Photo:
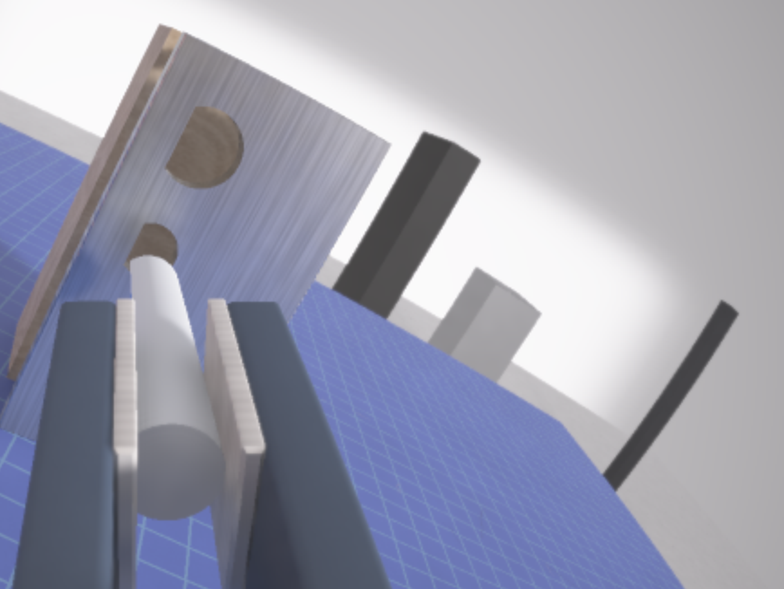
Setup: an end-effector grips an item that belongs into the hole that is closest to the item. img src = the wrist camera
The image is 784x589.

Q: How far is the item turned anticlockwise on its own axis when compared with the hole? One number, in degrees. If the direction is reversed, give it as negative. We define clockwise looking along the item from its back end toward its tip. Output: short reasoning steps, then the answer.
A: Across its tip, its midline runs from (123,285) to (171,285)
Matched to the hole, that would run from (125,275) to (169,295)
So it's rolled about 25° anticlockwise
=> 25

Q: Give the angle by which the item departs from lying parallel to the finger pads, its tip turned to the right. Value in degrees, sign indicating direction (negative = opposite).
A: 0

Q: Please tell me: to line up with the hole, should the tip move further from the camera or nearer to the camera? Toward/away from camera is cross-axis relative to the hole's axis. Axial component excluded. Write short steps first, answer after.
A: Tip at (147,285), hole at (149,250)
Gap along the axis ≈ 13.2 mm
Pushed straight in, it lands at (143,263)
Its miss has a component of 11.6 px further from the camera
Scale that way ≈ 4.15 px/mm
Offset = 11.6 / 4.15 = 2.8 mm
=> Nearer

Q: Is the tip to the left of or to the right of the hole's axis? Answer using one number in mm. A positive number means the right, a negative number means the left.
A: -1.9
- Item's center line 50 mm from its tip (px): (159,382)
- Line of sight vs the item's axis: 17°
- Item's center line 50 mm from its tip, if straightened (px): (172,412)
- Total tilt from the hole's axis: 6°
